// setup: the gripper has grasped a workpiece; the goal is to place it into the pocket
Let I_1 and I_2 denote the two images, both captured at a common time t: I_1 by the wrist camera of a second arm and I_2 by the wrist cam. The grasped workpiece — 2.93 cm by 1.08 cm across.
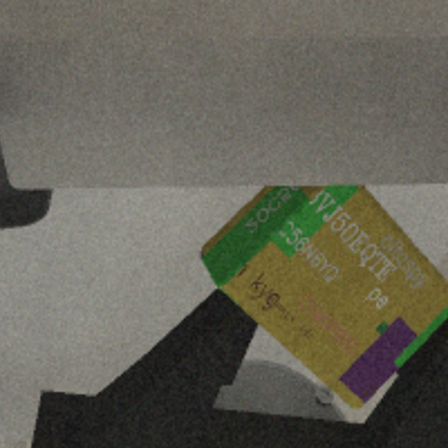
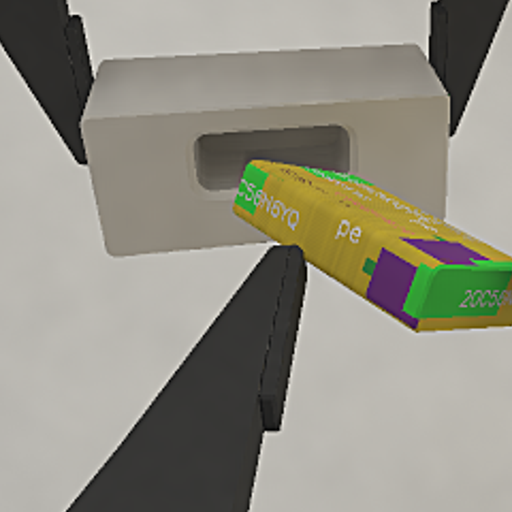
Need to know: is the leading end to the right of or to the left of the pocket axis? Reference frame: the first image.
right

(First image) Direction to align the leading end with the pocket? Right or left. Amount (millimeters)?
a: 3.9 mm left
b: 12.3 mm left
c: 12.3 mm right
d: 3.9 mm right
a

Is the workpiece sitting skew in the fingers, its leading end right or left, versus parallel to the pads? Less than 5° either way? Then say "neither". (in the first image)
left

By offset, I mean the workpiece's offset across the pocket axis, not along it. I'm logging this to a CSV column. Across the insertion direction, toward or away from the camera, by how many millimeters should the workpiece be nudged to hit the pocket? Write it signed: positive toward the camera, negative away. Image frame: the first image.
-2.2

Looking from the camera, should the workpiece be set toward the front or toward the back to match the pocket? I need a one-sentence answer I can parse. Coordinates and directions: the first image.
It should be set toward the back.

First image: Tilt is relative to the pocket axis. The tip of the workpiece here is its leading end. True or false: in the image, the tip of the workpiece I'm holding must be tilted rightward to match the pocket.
True

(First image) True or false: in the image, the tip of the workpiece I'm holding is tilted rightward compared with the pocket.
False

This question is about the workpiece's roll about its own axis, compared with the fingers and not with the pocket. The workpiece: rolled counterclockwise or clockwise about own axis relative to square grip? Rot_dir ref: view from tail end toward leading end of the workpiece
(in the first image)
clockwise

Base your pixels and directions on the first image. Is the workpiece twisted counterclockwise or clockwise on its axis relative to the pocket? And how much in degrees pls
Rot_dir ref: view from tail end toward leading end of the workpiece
clockwise, 28°
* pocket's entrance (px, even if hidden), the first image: (245, 124)
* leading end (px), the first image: (269, 208)
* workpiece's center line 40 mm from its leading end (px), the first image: (382, 324)
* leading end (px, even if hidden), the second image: (299, 194)
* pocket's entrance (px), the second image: (274, 161)
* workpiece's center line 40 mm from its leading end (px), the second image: (455, 284)
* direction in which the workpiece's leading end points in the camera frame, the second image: [-0.72, -0.36, 0.60]
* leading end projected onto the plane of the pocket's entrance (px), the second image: (292, 150)
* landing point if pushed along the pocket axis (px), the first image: (269, 134)

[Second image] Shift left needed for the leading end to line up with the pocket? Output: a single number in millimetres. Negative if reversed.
4.0

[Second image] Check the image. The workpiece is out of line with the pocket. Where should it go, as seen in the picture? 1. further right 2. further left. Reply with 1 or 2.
2

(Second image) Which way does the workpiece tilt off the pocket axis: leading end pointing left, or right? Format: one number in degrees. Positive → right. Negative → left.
-33

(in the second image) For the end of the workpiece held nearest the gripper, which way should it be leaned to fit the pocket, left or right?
left
